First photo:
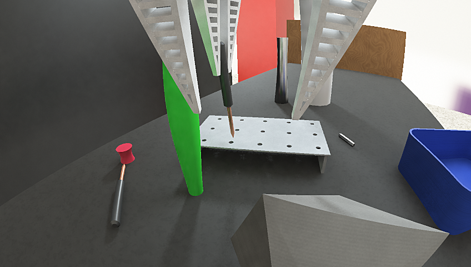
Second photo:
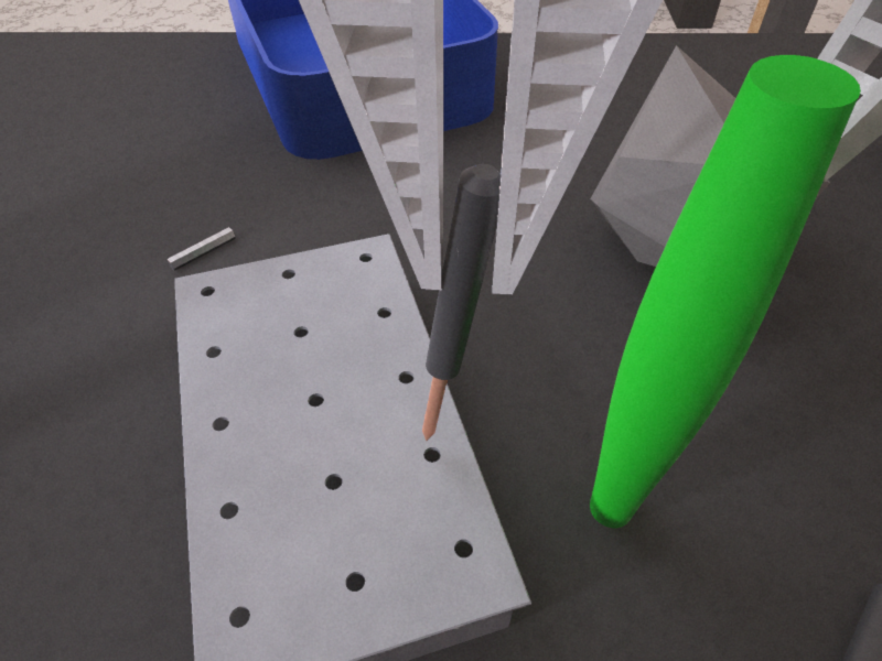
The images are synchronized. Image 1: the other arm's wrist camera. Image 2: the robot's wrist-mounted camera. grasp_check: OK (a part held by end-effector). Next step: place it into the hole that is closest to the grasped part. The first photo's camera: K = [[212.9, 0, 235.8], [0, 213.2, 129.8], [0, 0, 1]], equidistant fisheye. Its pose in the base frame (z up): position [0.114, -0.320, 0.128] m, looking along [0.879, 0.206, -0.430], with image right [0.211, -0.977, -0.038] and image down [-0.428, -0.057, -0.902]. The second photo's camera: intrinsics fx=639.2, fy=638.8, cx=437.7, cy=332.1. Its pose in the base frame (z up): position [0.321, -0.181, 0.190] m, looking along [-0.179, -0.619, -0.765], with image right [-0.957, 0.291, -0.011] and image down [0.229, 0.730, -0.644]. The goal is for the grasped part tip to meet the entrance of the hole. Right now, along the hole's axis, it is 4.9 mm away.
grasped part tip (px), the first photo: [233, 137]
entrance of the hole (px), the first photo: [231, 142]
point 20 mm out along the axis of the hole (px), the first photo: [230, 124]
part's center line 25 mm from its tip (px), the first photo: [230, 115]
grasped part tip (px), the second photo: [426, 440]
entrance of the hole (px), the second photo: [432, 454]
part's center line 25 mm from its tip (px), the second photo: [437, 392]
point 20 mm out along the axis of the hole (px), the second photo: [430, 417]
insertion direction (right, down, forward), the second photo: [0.01, 0.64, 0.77]
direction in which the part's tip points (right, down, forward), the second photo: [-0.12, 0.63, 0.77]
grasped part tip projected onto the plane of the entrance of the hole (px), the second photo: [427, 448]
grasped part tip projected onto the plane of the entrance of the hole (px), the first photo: [233, 141]
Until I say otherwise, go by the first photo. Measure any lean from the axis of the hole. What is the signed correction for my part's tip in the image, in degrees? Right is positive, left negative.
-5°
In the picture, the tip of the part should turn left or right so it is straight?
left
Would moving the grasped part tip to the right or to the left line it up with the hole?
left
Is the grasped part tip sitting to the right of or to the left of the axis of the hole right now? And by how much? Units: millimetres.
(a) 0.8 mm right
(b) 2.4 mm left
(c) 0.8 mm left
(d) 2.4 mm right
d
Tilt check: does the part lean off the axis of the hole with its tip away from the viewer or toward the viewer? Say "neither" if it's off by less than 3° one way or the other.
away
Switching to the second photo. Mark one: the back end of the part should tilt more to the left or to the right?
left
